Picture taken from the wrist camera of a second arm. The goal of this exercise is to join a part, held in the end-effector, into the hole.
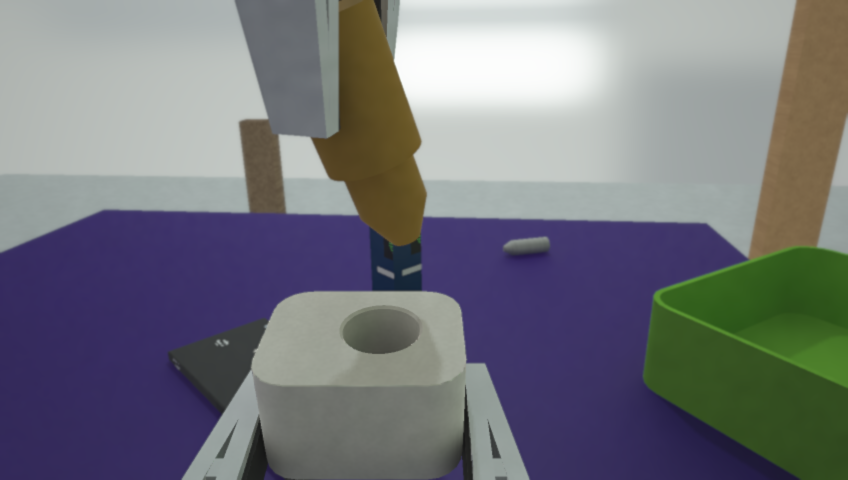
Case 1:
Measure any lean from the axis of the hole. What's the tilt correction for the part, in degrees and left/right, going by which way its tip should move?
18.2° left
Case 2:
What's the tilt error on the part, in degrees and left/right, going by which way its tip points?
18.2° right
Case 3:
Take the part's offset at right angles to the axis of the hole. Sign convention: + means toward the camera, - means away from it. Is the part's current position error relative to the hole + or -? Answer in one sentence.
The error is -.
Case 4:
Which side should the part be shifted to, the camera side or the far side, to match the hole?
The camera side, 12.8 mm.
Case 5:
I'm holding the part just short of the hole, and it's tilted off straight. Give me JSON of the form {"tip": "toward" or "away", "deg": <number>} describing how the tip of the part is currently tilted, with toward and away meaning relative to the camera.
{"tip": "away", "deg": 3.1}
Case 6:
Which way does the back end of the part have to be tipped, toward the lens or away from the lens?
Away from the lens
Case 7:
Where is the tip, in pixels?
(406,236)
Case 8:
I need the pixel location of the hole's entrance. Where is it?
(381,328)
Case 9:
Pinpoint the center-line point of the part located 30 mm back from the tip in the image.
(340,70)
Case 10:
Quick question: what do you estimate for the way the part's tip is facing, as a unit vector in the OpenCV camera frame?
[0.31, 0.82, 0.48]
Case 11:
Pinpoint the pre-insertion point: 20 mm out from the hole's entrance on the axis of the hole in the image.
(376,213)
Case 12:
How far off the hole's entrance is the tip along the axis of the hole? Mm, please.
9.9 mm
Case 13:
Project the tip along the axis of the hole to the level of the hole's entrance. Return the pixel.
(406,285)
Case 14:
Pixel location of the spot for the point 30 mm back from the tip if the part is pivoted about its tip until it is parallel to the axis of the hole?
(403,57)
